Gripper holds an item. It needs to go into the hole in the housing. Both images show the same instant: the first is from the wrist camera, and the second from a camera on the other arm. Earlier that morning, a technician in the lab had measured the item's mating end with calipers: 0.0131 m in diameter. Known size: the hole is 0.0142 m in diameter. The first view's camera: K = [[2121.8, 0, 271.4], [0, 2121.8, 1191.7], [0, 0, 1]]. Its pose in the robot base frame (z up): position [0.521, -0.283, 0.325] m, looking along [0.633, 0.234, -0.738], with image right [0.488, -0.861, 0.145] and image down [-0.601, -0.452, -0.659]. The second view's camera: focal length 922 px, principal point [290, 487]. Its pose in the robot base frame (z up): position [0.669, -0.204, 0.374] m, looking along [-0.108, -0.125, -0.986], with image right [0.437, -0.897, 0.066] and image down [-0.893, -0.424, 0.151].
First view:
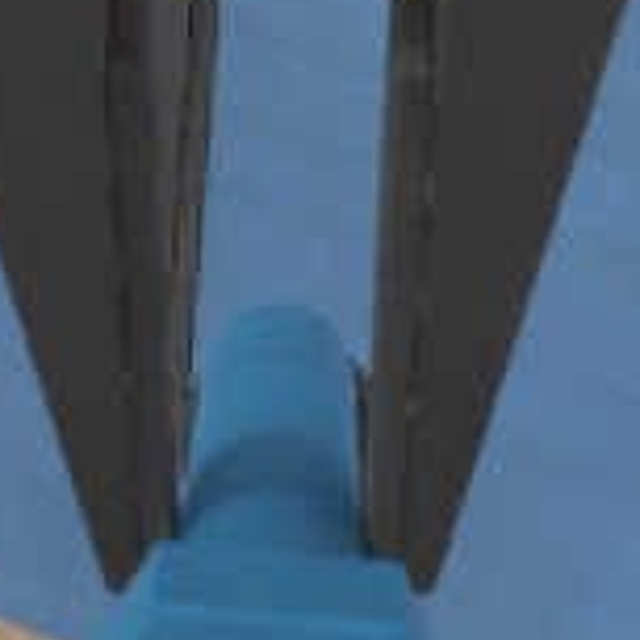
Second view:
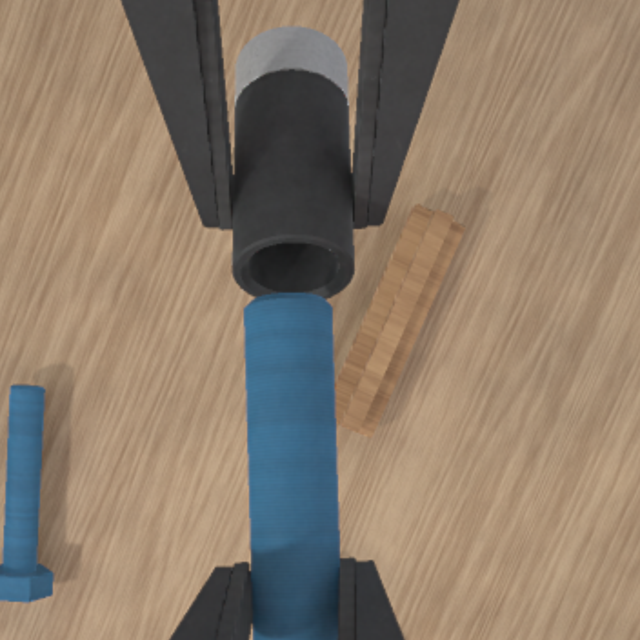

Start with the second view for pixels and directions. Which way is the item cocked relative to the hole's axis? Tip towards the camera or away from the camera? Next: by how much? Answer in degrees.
18° towards
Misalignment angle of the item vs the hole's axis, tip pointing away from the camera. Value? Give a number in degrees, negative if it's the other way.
-18
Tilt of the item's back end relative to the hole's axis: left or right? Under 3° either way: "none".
none
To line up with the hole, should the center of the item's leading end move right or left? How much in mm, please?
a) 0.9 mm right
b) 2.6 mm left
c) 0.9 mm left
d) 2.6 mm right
a
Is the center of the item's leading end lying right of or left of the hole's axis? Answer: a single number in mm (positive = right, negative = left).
-0.9
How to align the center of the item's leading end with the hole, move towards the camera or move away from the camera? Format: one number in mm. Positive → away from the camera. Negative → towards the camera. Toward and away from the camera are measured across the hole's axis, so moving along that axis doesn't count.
5.0
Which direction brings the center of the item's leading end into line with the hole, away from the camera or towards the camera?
Away
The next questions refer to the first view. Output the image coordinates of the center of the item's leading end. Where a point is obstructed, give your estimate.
[277, 379]
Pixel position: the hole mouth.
[282, 442]
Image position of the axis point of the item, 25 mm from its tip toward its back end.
[273, 474]
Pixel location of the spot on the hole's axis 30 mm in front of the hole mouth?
[282, 436]
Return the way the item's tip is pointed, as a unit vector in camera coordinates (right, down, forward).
[0.01, -0.60, 0.80]
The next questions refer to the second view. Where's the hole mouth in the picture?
[293, 273]
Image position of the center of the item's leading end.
[287, 302]
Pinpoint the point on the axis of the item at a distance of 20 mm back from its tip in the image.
[291, 437]
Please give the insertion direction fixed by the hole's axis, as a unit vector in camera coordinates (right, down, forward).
[-0.01, -0.94, 0.35]
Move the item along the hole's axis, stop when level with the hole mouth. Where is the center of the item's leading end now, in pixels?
[287, 255]
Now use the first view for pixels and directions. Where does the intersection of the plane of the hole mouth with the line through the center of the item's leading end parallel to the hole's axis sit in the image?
[278, 383]
